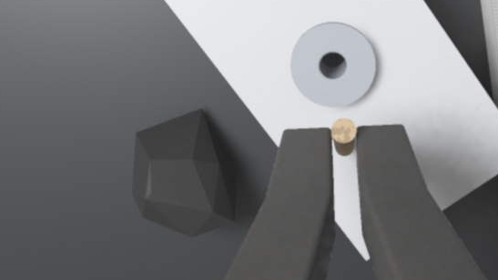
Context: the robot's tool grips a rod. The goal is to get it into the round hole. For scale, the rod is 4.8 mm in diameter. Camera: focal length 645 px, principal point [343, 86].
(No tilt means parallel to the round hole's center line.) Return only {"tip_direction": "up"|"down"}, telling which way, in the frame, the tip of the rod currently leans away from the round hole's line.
{"tip_direction": "down"}
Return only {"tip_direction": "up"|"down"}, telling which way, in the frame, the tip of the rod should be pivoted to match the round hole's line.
{"tip_direction": "up"}
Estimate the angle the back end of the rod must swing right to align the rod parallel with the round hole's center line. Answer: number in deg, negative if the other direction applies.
1
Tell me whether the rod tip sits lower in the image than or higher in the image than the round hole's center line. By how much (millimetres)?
20.0 mm lower
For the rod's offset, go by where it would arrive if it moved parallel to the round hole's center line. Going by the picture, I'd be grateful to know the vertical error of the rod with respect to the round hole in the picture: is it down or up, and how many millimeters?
Down, 20.0 mm
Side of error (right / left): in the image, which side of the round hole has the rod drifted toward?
Right
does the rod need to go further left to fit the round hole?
yes
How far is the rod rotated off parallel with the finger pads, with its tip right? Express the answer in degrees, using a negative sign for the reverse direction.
0
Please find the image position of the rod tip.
[344, 146]
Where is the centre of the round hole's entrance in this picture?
[333, 65]
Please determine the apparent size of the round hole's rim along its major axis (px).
27
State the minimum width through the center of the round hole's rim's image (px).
27
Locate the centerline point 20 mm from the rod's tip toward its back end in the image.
[344, 138]
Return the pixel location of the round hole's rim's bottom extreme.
[333, 79]
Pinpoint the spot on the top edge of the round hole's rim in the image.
[333, 52]
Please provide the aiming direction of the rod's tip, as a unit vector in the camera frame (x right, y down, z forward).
[0.01, 0.18, 0.98]
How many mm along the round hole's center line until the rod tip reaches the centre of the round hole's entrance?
Hard to tell from nearly end-on: probably 0 to 6 mm. A look from the side would help.
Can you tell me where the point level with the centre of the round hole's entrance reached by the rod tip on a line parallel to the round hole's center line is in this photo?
[344, 143]
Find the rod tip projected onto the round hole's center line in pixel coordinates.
[333, 67]
